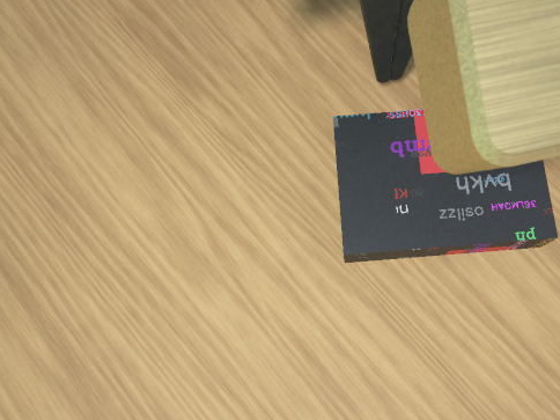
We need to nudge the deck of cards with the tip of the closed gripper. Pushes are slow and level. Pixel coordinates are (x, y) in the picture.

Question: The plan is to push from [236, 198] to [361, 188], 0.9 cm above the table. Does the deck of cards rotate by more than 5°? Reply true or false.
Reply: false
